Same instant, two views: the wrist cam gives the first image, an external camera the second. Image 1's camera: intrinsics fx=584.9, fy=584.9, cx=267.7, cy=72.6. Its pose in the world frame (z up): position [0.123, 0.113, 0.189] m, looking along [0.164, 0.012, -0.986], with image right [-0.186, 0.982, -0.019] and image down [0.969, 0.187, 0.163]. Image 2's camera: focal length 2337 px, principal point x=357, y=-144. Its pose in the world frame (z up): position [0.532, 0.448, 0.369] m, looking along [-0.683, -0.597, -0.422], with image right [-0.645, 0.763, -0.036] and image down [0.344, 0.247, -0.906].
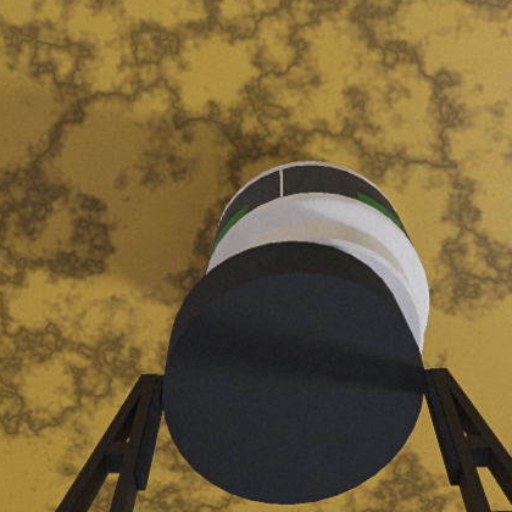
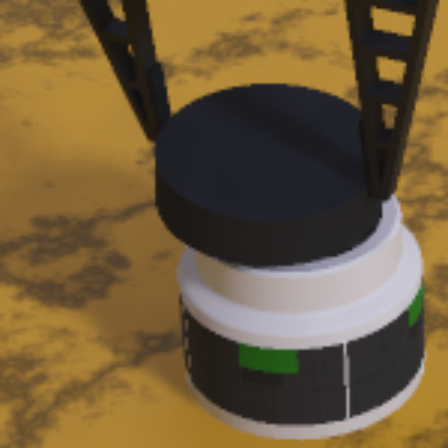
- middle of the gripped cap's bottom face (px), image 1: x=288, y=350
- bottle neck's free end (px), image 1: x=318, y=338
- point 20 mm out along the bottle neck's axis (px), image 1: x=325, y=401
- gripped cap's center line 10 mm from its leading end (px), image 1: x=293, y=382
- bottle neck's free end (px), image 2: x=297, y=214
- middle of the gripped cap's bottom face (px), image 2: x=269, y=195
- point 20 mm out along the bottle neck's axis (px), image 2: x=292, y=139
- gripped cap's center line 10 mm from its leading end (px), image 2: x=269, y=160
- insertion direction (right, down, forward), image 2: [0.04, 0.91, 0.42]
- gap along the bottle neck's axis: 3 mm
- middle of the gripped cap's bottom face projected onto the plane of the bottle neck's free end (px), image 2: x=270, y=207
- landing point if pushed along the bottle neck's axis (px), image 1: x=288, y=340
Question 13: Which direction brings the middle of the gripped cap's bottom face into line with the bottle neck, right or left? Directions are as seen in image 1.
right
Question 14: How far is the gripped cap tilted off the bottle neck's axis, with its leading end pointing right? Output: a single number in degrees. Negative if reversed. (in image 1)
-5
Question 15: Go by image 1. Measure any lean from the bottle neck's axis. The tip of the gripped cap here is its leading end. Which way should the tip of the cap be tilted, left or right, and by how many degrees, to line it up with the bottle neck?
Right, 5 degrees
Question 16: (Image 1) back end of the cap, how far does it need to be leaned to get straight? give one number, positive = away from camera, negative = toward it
-2°
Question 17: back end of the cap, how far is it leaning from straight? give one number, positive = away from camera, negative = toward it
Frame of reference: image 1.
+2°
